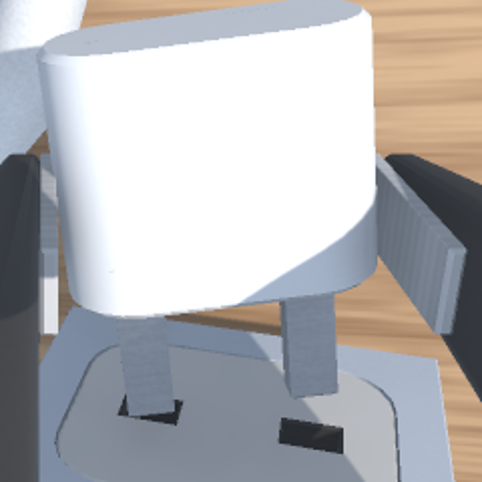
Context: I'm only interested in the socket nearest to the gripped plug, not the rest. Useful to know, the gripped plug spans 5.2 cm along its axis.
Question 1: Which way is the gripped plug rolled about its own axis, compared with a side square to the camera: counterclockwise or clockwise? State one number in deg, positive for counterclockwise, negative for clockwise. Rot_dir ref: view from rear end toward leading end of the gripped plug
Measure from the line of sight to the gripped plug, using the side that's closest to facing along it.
7.5
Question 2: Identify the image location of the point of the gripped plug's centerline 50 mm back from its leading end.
[200, 42]
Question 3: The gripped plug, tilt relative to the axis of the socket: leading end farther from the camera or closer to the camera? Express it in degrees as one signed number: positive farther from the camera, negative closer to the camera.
-0.8
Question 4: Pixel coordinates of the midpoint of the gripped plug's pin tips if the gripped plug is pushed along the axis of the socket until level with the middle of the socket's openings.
[228, 420]
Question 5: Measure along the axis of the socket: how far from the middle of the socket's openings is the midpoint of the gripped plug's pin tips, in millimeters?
3 mm
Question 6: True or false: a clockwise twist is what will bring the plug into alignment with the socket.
True
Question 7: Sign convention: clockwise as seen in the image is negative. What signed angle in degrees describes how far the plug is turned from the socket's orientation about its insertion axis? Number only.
16.6
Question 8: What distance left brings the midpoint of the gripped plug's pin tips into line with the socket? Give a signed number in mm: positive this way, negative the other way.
0
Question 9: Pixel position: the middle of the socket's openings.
[229, 421]
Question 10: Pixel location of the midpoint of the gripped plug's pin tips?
[230, 399]
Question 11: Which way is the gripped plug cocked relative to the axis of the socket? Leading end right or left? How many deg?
right, 8.1°
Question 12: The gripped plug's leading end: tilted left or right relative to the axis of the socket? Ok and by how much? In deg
right, 8.1°
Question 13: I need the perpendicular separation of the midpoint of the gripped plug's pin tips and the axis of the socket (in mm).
0 mm
